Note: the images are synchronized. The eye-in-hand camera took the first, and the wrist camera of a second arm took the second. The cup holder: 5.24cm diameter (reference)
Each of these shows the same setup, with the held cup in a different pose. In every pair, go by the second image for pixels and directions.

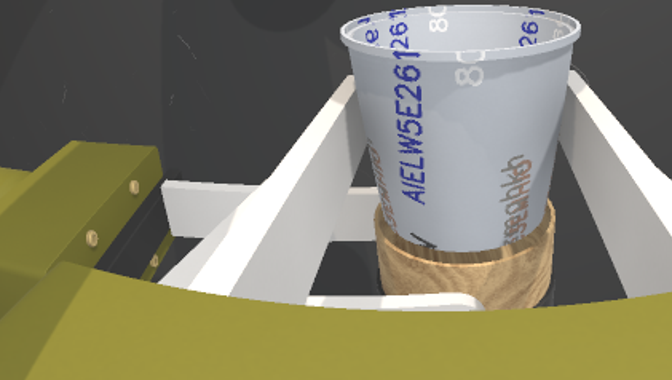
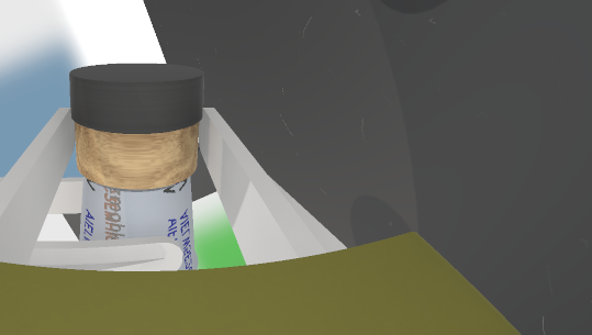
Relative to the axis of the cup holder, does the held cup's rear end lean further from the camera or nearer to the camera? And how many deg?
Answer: 0°
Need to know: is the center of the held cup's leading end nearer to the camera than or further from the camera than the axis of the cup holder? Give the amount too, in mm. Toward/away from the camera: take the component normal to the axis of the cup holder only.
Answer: 0 mm
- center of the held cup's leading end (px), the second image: (136, 167)
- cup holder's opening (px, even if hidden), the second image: (136, 162)
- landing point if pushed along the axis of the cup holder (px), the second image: (136, 162)

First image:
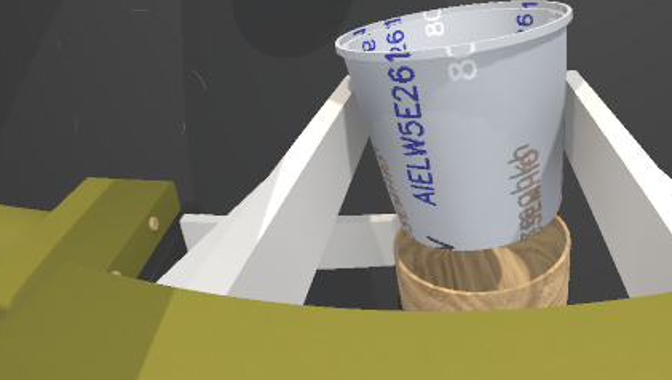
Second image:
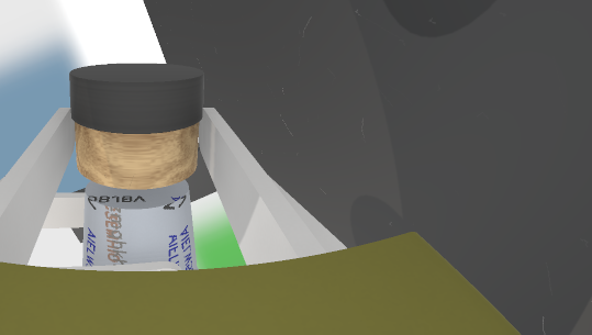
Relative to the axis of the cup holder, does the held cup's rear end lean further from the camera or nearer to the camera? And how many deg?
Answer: 4° nearer
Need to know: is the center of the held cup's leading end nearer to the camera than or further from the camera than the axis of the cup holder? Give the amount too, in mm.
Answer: 0 mm
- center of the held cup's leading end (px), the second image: (136, 186)
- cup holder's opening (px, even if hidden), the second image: (136, 162)
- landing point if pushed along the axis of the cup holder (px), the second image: (136, 162)

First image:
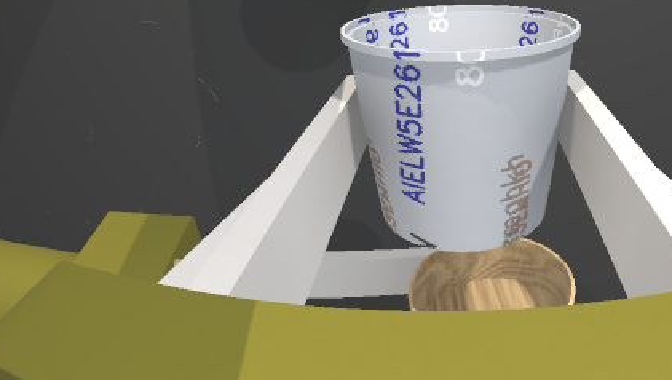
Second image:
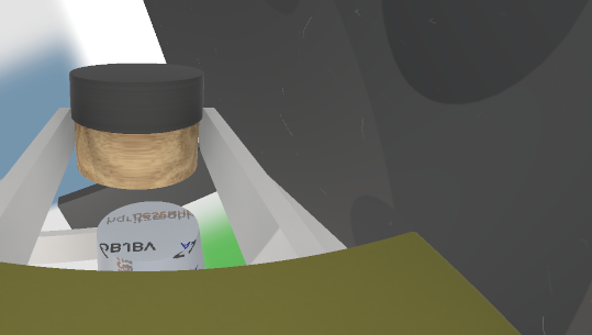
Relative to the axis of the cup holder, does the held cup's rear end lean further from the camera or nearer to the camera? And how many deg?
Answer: 3° further
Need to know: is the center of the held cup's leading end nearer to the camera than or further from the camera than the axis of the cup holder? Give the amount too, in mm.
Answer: 6 mm nearer
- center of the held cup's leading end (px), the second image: (147, 228)
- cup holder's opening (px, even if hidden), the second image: (136, 162)
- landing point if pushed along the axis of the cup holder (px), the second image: (148, 167)

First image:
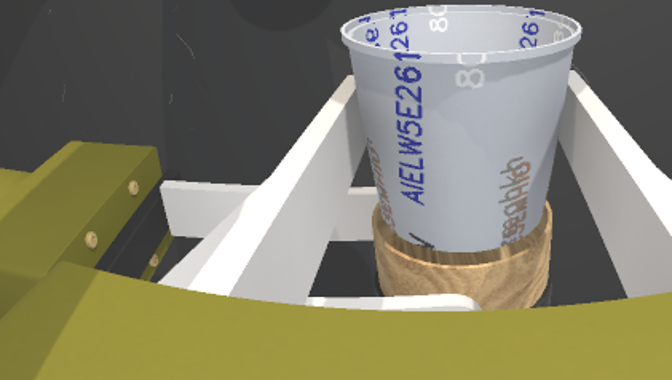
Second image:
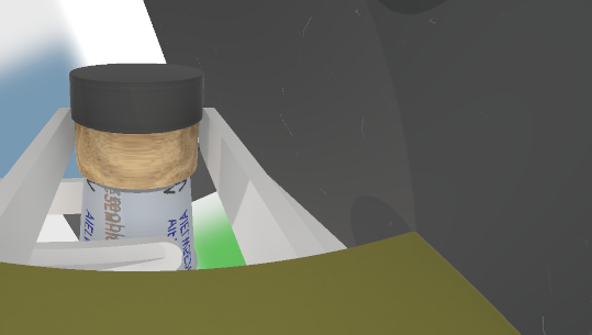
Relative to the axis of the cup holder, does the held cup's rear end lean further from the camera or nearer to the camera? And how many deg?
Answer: 1° further
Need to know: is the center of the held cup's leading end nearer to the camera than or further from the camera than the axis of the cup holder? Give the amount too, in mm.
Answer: 0 mm
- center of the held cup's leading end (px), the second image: (136, 168)
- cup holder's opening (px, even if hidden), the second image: (136, 162)
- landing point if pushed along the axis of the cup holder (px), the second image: (136, 161)

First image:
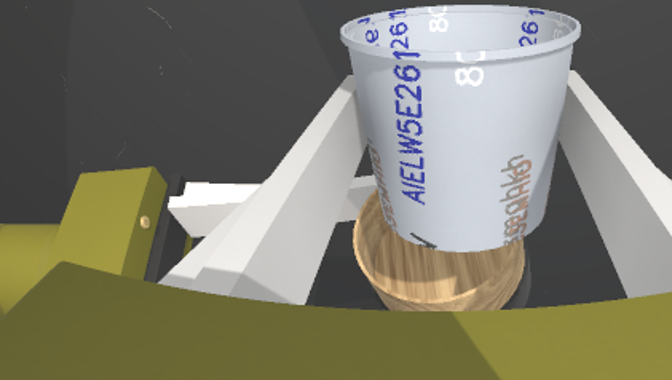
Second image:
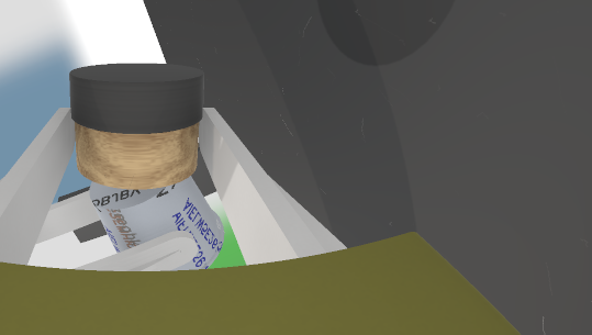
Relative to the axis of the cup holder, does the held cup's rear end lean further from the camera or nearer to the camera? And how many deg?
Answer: 11° further
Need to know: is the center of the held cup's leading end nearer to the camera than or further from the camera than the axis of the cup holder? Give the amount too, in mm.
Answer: 11 mm further
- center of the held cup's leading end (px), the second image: (133, 174)
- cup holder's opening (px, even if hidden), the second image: (136, 162)
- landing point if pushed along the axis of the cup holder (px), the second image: (132, 153)
